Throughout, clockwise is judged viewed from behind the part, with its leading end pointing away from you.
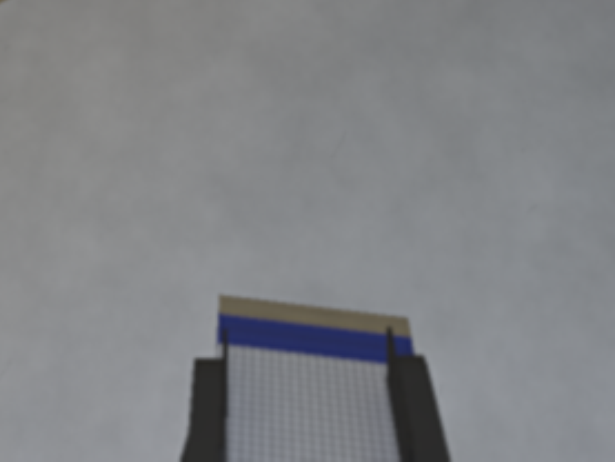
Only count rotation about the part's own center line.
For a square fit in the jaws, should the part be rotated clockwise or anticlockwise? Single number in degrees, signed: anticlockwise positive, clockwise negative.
9
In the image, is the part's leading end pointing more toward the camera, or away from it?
Away
